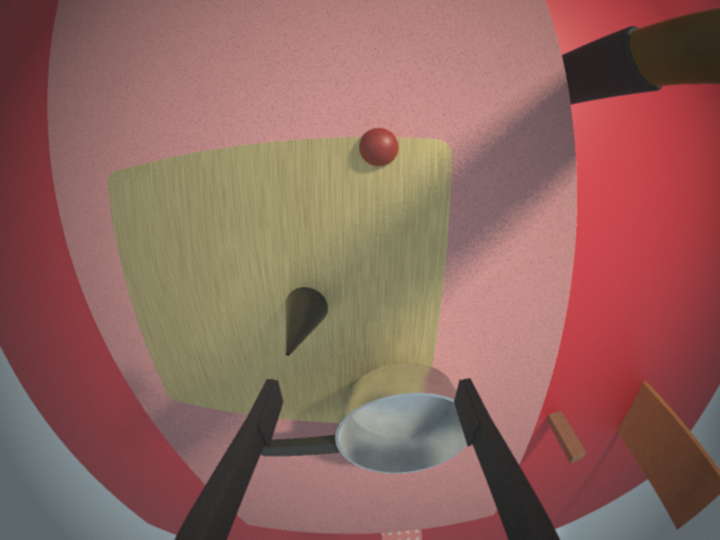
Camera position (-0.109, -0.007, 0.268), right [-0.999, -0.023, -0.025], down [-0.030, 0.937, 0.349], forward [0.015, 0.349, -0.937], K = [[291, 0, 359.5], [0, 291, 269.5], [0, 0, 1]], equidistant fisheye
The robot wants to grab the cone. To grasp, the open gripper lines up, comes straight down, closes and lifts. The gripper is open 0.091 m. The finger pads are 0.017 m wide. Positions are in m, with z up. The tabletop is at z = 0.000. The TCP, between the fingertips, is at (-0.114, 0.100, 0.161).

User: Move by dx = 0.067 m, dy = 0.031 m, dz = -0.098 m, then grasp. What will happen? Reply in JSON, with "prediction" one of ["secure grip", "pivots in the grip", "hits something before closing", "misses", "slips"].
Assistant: {"prediction": "secure grip"}

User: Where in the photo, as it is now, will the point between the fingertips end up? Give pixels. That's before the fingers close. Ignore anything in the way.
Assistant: (289, 335)

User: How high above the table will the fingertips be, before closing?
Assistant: 0.063 m

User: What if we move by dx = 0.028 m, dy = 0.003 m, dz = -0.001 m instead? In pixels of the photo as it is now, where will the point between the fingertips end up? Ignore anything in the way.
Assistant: (313, 394)

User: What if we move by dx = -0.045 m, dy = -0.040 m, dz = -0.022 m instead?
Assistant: (458, 305)

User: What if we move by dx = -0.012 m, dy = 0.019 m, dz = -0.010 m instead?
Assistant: (387, 406)

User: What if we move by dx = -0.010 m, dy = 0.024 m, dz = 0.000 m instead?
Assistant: (383, 424)

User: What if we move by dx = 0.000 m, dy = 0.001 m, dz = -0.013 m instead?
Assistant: (367, 378)

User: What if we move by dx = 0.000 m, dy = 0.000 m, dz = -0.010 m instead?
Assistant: (368, 381)

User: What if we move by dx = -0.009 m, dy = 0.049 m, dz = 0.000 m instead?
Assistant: (379, 447)

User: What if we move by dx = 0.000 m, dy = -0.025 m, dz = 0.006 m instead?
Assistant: (370, 364)
